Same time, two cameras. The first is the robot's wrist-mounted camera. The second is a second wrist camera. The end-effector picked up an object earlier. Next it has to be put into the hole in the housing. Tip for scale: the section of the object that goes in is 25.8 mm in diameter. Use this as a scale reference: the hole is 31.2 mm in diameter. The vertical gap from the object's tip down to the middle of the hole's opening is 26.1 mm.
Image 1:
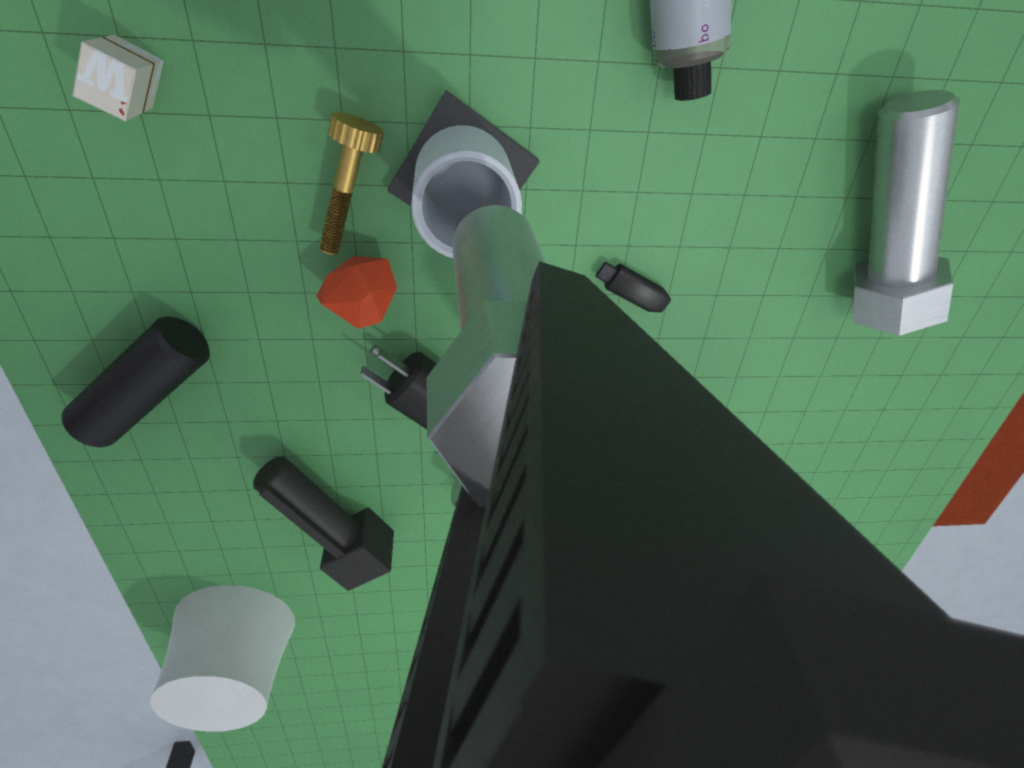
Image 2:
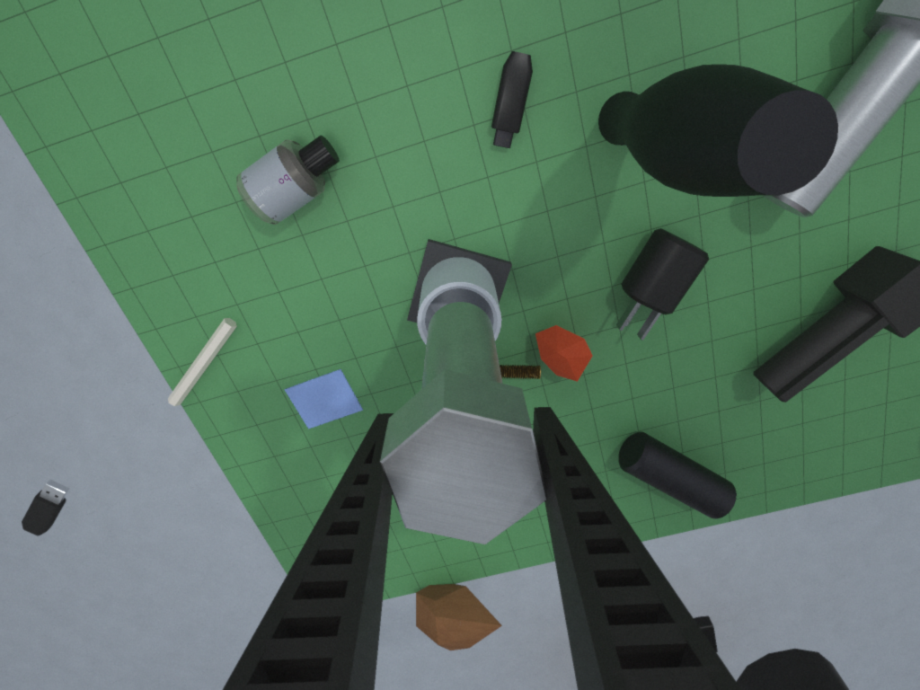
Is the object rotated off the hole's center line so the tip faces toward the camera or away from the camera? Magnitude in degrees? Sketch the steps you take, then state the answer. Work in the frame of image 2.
Tip at (460, 330)
50 mm back along its center line: (462, 391)
If it were straight, that would be at (462, 394)
The difference has a component of 2.9 px toward the camera
At about 2.74 px/mm, that's 2.9 / 2.74 = 1.1 mm
Its back end leans asin(1.1 / 50) = 1° that way, so its tip points away from the camera
=> 1° away
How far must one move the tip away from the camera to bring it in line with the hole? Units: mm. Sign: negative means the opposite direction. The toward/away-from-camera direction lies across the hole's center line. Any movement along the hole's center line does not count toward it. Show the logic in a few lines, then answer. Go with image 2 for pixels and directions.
Image 2: tip at (460, 330), hole at (459, 322)
Image 1: tip at (493, 243), hole at (467, 209)
Let g be the gap along the axis, d the offset away from image 2's camera, and s the offset to the right in image 2
s ≈ 0.2 mm
In image 2 it looks 3.3 mm out along the axis: 0.39 g + 0.92 d = 3.3
In image 1 it looks 11.2 mm out along the axis: 0.32 g - 0.36 d + 0.88 s = 11.2
Solving: g = 26.1 mm, d = -7.5 mm
=> 7.5
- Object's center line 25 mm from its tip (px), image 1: (501, 278)
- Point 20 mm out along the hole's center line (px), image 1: (469, 229)
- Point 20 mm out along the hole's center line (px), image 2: (460, 341)
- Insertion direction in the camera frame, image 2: [-0.02, -0.44, 0.90]
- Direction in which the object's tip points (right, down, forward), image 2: [-0.02, -0.42, 0.91]
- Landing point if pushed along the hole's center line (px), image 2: (459, 307)
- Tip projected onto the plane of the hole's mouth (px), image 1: (487, 215)
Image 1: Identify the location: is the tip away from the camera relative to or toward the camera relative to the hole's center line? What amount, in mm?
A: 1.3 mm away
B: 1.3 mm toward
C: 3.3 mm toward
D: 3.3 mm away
D
